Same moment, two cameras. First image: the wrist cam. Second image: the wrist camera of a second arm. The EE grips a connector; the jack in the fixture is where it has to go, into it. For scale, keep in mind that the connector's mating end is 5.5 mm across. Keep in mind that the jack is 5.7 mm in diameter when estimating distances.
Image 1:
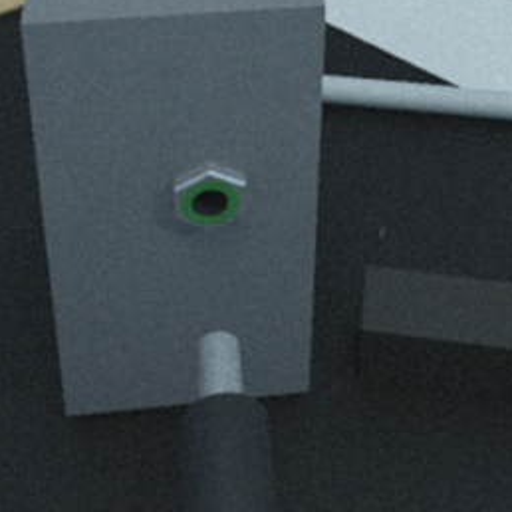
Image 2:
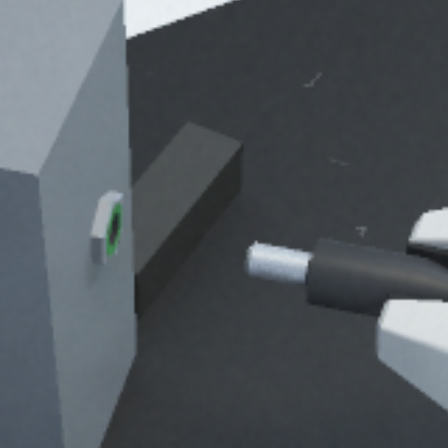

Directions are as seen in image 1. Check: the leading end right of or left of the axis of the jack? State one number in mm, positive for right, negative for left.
-0.5
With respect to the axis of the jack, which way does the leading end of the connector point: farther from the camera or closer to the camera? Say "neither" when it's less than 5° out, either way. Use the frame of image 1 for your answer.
neither
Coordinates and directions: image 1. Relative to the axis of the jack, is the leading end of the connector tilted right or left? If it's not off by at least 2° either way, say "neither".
neither
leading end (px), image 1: [217, 340]
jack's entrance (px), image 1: [210, 203]
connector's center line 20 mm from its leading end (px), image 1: [228, 497]
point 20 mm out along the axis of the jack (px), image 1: [219, 320]
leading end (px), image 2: [247, 258]
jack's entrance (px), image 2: [114, 229]
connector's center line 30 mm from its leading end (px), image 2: [428, 293]
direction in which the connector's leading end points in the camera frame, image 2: [-0.97, -0.20, 0.15]
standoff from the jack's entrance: 22.9 mm
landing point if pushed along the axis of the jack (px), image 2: [113, 231]
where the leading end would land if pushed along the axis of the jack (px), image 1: [206, 203]
